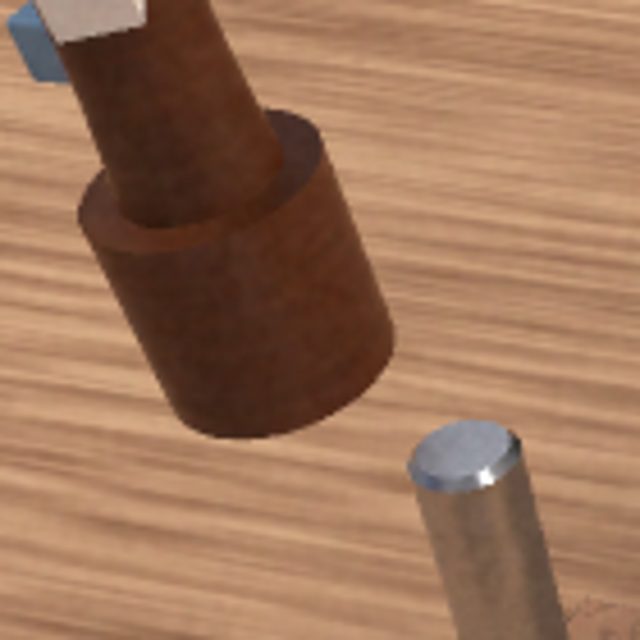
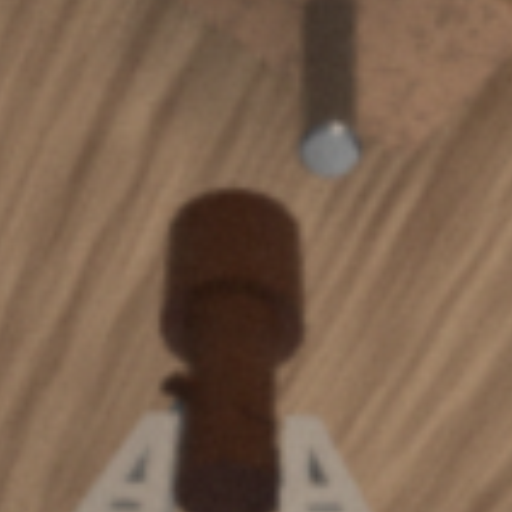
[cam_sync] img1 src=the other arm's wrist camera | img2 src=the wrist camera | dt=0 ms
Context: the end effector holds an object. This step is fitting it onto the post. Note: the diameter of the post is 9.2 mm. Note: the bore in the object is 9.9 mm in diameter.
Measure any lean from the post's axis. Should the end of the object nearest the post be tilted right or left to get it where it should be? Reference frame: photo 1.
left
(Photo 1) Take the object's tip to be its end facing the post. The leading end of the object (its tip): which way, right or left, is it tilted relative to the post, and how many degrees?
Right, 4°
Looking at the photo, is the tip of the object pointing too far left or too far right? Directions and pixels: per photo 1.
It's pointing too far right.
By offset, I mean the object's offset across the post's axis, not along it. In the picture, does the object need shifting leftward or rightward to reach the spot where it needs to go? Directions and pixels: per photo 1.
It needs shifting rightward.
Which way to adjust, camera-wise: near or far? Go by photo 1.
Near.
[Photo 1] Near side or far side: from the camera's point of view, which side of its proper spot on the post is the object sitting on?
Far side
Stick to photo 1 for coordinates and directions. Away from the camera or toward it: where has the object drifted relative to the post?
Away from it
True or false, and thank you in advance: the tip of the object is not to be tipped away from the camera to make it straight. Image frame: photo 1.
True
